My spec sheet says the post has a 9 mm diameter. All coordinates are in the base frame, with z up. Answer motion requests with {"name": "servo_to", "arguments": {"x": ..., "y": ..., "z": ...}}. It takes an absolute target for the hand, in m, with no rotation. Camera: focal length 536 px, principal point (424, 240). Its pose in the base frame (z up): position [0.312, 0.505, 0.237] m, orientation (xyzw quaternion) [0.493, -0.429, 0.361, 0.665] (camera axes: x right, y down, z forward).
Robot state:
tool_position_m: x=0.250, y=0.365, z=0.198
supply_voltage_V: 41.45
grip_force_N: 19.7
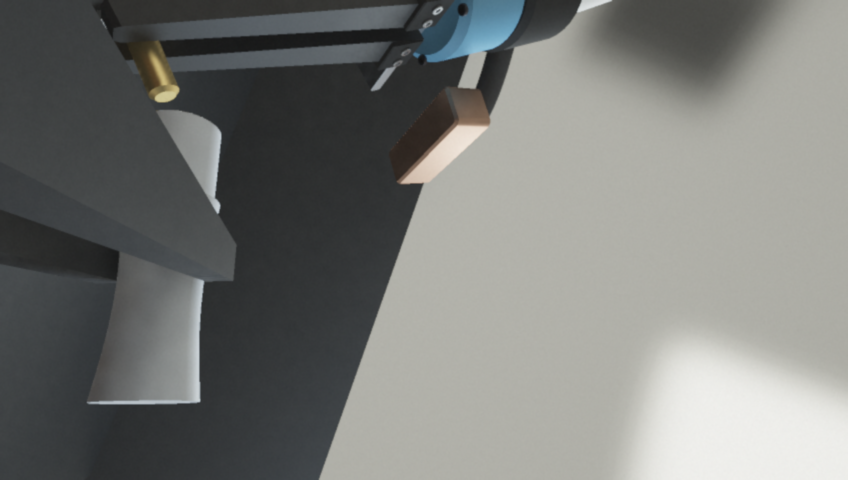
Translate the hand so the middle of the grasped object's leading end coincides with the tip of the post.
{"name": "servo_to", "arguments": {"x": 0.255, "y": 0.350, "z": 0.186}}
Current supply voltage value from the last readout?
41.45 V
